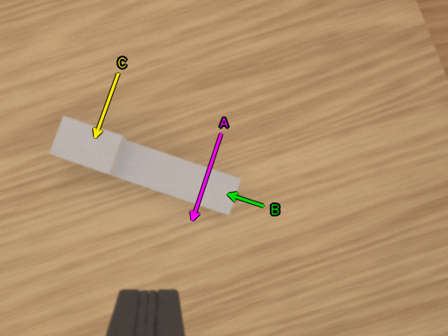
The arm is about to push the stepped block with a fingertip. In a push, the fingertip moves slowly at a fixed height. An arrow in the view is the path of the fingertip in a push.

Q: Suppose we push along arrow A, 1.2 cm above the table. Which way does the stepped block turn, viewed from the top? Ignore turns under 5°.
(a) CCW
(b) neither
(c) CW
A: c
